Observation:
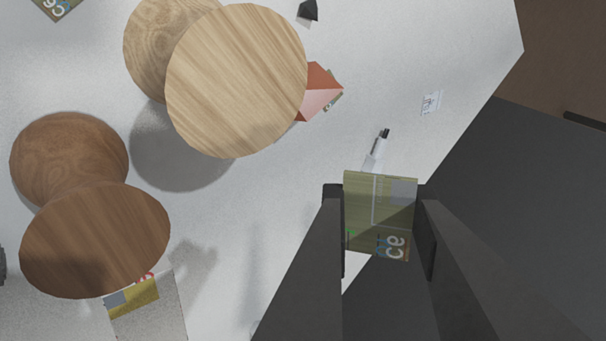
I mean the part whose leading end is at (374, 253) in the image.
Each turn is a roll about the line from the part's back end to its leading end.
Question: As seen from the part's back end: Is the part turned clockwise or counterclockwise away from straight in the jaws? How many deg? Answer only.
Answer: 13° clockwise
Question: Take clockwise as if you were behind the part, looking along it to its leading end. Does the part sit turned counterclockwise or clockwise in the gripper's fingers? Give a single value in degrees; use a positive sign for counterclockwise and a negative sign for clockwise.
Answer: -13
